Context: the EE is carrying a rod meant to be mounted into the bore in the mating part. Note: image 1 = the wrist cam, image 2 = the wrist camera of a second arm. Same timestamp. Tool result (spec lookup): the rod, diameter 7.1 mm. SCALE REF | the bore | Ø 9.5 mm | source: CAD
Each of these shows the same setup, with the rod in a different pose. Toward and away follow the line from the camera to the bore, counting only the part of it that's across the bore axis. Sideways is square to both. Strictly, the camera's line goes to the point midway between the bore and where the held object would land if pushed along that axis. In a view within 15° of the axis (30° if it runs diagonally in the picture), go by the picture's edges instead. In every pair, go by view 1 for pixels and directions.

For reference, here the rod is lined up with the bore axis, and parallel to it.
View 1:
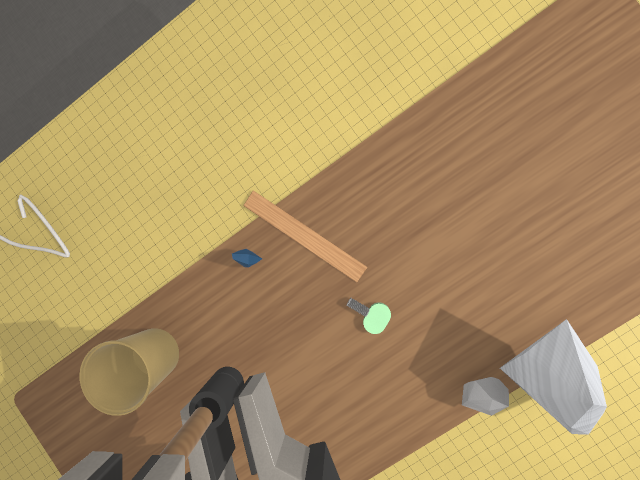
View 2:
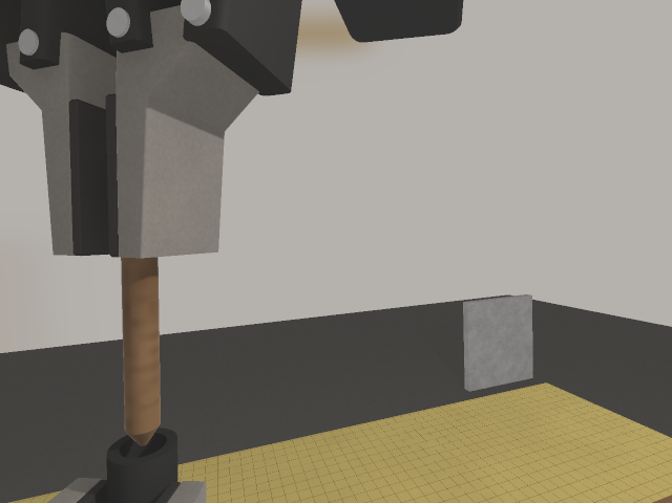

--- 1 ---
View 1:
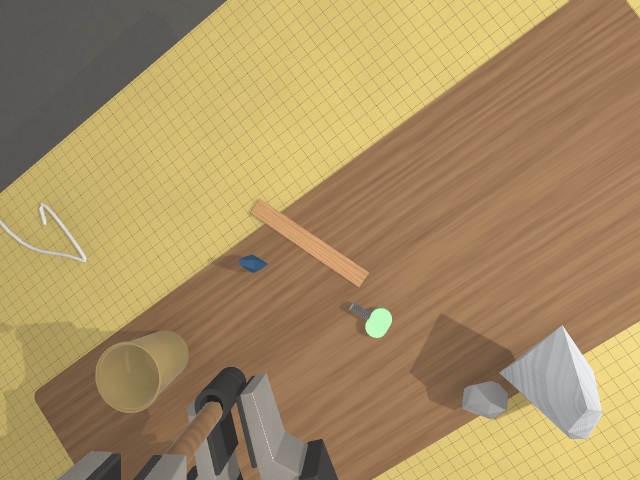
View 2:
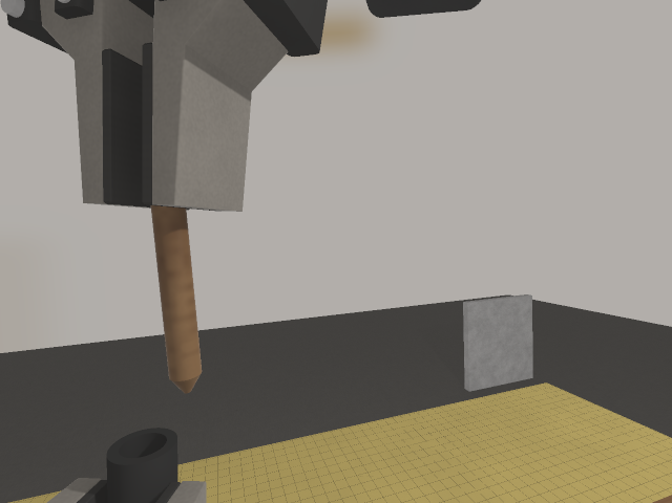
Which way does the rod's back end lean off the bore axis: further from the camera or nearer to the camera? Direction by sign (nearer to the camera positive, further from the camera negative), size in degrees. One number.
-5

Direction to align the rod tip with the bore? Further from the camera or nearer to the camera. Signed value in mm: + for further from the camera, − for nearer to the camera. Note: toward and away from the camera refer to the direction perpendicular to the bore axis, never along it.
9

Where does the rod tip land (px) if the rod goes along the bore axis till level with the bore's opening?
(228, 391)
